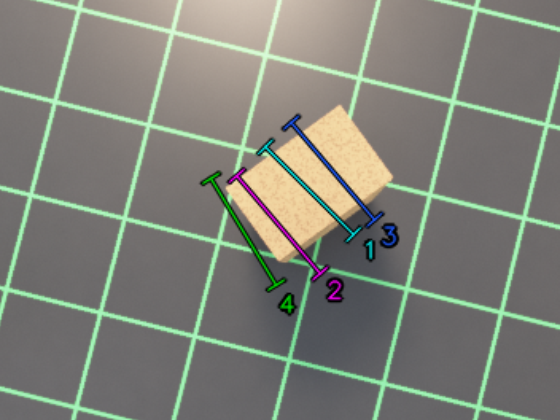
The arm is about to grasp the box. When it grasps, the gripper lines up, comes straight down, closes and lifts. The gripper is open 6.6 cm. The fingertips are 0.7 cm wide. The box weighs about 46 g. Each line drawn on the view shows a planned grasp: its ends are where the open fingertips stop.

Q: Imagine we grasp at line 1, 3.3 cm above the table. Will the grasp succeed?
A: Yes
